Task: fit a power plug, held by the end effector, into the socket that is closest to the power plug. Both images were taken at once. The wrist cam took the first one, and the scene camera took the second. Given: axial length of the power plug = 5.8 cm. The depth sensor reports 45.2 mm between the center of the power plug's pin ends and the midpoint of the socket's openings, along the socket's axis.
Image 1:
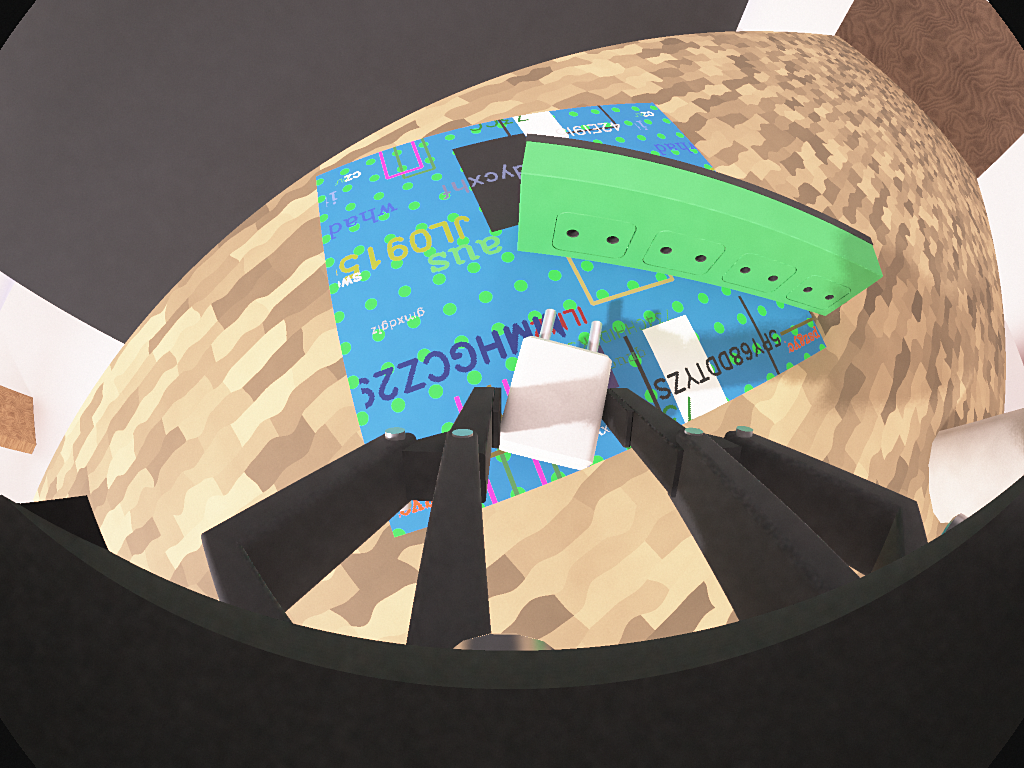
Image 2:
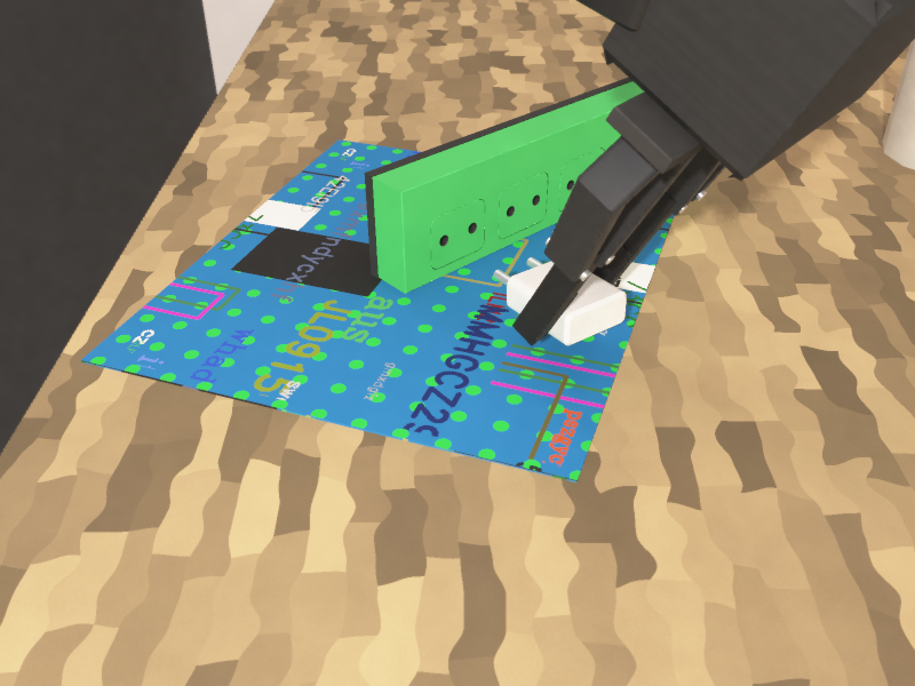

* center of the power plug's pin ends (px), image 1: x=574, y=316
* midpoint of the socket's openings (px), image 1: x=592, y=236
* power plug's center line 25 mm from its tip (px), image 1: x=562, y=373
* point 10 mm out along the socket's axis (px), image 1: x=592, y=253
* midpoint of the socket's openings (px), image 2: x=458, y=234
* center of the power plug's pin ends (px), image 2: x=513, y=267
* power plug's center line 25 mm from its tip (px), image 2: x=548, y=288
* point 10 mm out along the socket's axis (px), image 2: x=472, y=241
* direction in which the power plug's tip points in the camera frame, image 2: [-0.57, -0.44, 0.70]
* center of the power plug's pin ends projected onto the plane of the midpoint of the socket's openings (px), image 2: x=447, y=232
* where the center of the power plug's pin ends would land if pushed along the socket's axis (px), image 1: x=579, y=229
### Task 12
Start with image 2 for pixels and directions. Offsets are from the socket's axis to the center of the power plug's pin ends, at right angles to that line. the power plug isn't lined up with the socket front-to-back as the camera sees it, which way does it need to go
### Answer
back, away from the camera
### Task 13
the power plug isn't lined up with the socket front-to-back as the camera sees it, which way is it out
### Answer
forward, toward the camera
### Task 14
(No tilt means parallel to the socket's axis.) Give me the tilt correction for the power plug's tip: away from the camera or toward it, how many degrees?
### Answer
Toward the camera, 7°
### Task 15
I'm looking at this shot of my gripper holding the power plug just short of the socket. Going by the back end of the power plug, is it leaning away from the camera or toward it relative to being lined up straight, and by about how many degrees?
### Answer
Toward the camera, 7°
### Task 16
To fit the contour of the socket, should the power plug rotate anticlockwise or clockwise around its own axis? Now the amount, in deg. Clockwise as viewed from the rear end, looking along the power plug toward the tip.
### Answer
0°
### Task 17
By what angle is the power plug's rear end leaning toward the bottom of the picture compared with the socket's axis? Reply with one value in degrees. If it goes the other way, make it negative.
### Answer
+3
